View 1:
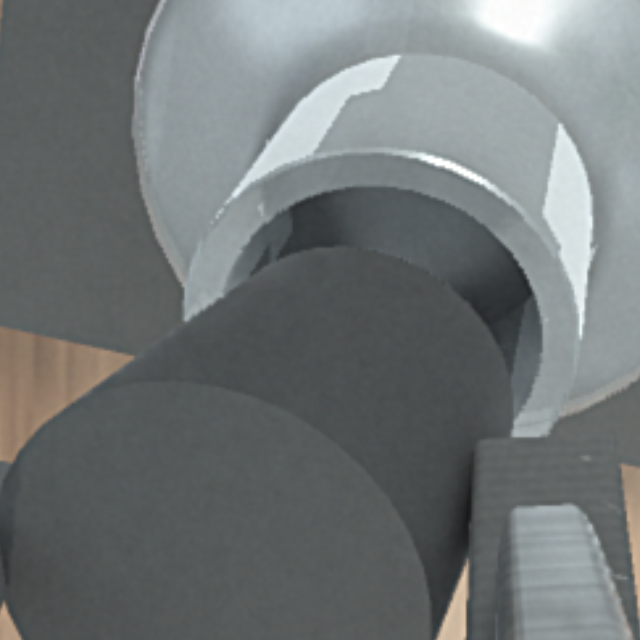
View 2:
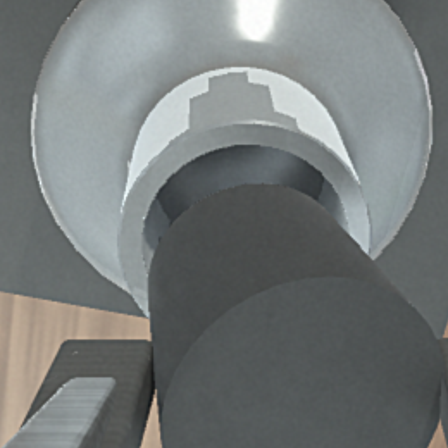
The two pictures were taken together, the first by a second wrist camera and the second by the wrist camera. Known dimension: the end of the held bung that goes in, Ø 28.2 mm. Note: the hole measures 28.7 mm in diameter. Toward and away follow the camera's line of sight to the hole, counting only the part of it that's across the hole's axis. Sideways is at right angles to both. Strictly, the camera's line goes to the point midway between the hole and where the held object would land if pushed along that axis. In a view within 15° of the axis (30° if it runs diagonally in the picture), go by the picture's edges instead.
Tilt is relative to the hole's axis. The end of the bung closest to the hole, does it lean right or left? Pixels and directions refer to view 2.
It leans left.

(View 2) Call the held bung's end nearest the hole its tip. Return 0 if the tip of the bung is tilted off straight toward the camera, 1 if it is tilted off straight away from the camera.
0
